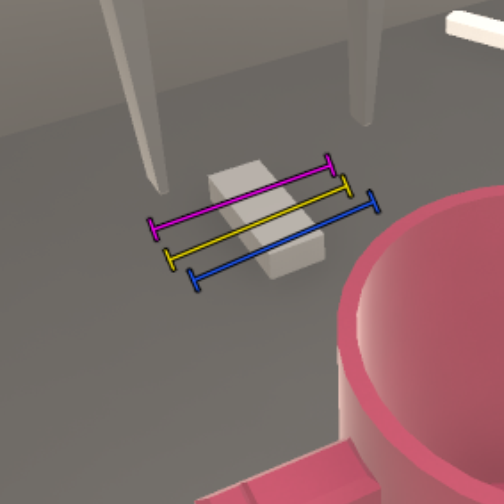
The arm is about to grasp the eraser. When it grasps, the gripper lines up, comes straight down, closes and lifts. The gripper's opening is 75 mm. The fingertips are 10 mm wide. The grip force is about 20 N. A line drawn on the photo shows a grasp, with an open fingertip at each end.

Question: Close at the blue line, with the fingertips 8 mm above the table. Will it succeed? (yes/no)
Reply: yes
